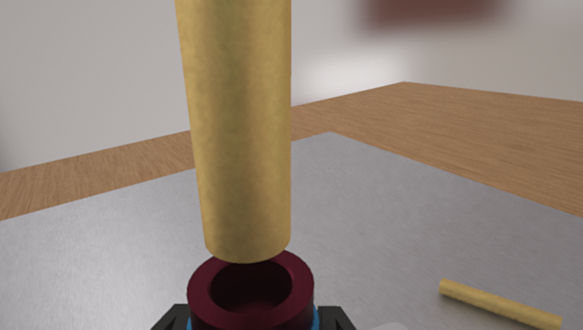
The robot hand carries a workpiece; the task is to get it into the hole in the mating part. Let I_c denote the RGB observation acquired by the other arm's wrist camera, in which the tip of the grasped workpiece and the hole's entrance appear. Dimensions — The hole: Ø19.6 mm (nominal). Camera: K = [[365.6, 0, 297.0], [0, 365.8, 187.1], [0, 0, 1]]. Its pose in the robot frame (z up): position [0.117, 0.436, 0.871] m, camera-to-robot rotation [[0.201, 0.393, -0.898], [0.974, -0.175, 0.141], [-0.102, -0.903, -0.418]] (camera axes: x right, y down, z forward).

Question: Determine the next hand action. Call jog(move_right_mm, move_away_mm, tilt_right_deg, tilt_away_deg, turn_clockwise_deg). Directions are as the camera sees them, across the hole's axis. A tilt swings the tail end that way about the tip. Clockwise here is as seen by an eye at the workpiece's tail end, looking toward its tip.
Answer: jog(0.1, 0.2, 0, 1, 0)

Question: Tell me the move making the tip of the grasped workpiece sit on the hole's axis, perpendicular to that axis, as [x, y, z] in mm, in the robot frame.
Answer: [-0.2, 0.1, 0.0]

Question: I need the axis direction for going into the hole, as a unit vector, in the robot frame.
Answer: [-0.04, -0.10, -0.99]
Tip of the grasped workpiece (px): (248, 236)
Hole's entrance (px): (251, 281)
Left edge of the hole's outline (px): (209, 285)
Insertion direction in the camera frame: [-0.01, 0.90, 0.44]

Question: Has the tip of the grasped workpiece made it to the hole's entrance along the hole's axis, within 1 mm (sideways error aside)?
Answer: No
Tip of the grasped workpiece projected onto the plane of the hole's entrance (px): (251, 282)
